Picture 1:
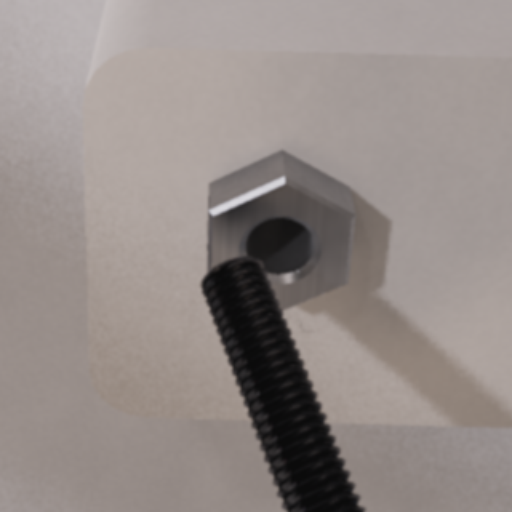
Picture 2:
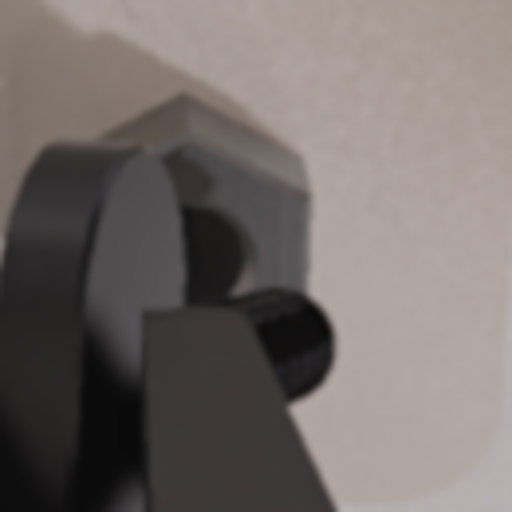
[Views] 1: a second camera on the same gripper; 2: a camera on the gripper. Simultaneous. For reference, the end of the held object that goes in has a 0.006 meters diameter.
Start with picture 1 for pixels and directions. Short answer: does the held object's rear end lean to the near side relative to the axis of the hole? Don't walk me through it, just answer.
No
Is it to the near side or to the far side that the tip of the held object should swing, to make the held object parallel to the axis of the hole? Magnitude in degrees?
26° to the far side
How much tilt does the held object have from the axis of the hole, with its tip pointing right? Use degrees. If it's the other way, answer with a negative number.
-17
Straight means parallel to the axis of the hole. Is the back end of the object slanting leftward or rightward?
It slants rightward.
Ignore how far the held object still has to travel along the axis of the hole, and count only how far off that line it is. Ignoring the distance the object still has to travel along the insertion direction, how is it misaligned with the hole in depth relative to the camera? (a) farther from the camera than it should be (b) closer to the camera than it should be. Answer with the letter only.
b
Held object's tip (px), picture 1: [231, 274]
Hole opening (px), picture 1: [280, 250]
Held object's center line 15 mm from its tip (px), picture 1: [293, 433]
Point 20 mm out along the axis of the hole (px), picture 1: [293, 401]
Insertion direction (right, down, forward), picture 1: [0.02, -0.45, 0.89]
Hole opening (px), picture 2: [186, 265]
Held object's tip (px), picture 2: [284, 343]
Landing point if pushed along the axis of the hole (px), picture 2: [272, 289]
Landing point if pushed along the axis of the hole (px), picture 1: [230, 235]
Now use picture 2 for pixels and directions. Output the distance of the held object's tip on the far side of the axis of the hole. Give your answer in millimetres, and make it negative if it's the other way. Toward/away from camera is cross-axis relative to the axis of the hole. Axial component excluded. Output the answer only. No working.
2.3
